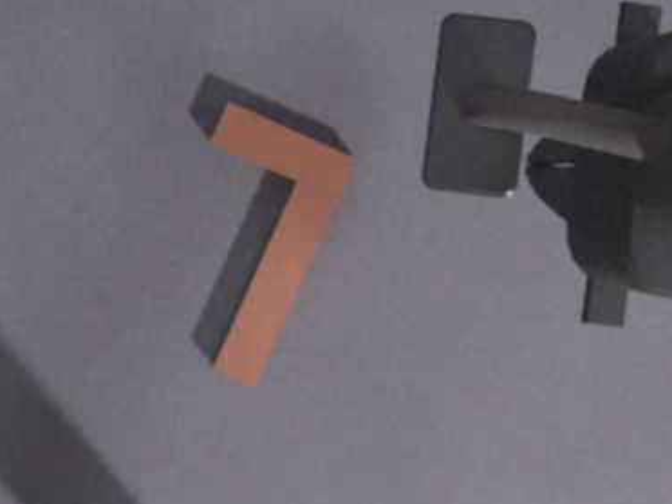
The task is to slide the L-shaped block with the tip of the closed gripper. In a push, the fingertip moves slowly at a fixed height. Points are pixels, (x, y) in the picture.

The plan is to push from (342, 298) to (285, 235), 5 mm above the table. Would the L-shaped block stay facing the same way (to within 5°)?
Yes.
